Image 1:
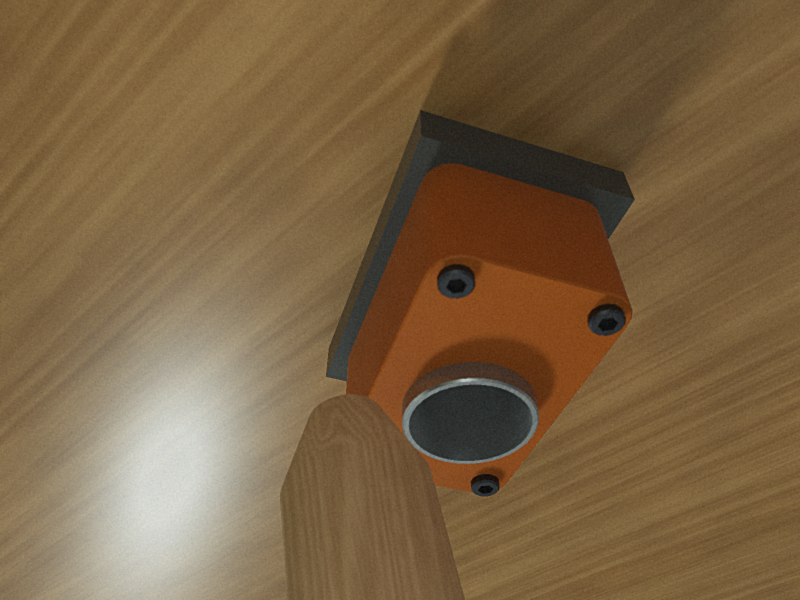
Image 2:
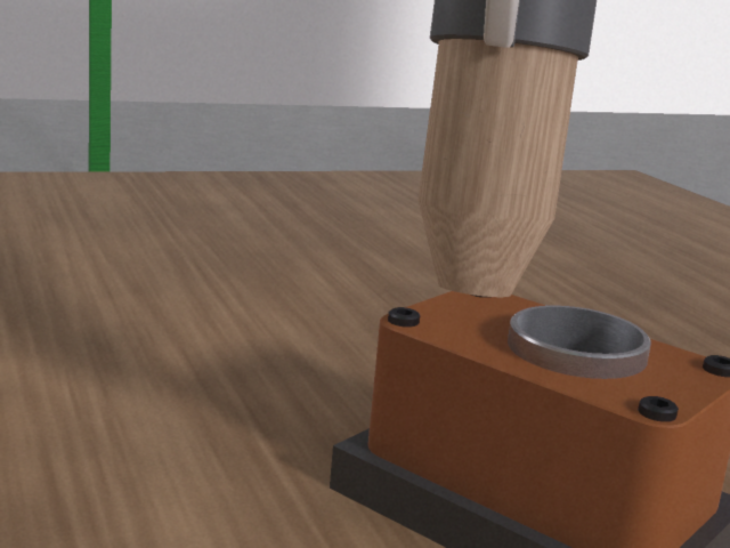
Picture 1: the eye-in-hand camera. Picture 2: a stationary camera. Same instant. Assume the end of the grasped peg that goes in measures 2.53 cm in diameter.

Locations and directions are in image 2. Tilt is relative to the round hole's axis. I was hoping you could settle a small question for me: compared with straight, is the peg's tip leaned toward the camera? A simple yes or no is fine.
Yes
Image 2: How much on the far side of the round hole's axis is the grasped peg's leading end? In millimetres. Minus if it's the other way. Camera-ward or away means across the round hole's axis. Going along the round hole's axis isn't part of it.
-21
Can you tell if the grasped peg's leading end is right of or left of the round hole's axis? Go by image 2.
Left
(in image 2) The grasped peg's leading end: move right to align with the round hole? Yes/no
Yes
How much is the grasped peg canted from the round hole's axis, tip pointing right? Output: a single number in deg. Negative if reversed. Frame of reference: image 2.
-0.1
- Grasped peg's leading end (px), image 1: (345, 419)
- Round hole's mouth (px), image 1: (470, 425)
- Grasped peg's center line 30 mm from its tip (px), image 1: (370, 573)
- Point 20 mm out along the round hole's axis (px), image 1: (478, 510)
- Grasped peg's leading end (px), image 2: (474, 290)
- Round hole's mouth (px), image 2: (580, 329)
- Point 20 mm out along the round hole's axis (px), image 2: (595, 236)
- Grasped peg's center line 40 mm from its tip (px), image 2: (504, 73)
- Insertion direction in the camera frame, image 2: [-0.09, 0.95, 0.31]
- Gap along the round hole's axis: 12 mm
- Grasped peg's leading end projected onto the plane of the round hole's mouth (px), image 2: (466, 350)
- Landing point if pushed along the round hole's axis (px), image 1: (348, 369)
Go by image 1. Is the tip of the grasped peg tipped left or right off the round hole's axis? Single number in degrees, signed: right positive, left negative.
-10.6
